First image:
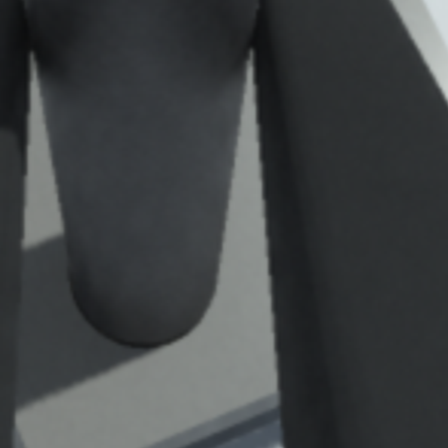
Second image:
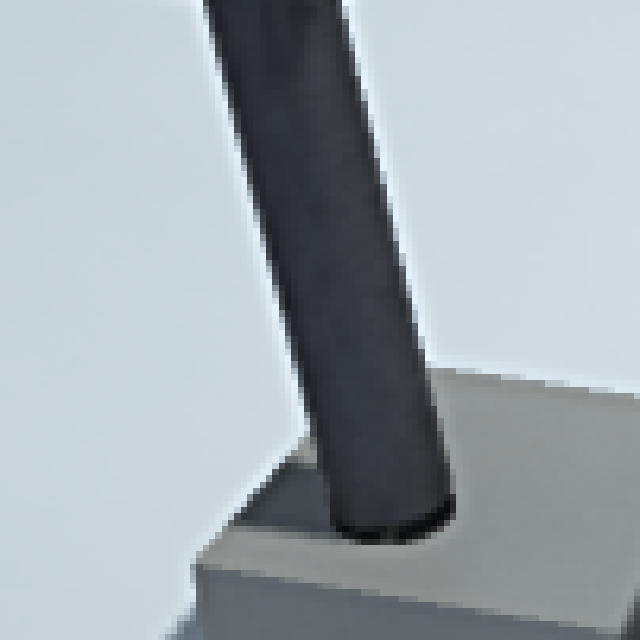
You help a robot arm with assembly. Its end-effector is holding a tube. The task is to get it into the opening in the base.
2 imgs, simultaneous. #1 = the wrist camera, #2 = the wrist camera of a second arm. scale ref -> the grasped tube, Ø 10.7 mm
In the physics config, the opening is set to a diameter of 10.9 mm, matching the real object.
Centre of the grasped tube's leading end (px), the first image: [144, 272]
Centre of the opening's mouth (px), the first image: [141, 276]
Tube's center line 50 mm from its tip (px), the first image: [140, 15]
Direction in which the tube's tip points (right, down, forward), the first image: [0.07, 0.31, 0.95]
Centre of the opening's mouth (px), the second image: [393, 510]
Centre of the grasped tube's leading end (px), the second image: [392, 499]
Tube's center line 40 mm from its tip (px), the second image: [287, 61]
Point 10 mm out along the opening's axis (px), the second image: [383, 412]
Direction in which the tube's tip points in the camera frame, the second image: [0.13, 0.93, 0.35]
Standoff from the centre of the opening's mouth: 1 mm
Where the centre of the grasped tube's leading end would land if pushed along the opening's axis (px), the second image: [394, 510]
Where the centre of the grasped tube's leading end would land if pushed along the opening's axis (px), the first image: [141, 276]
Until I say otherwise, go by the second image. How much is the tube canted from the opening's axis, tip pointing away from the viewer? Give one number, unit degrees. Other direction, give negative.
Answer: -9
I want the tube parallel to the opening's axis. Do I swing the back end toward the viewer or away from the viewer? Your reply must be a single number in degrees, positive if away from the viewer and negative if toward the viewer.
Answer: -9
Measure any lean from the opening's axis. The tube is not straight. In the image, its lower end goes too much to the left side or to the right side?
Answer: right
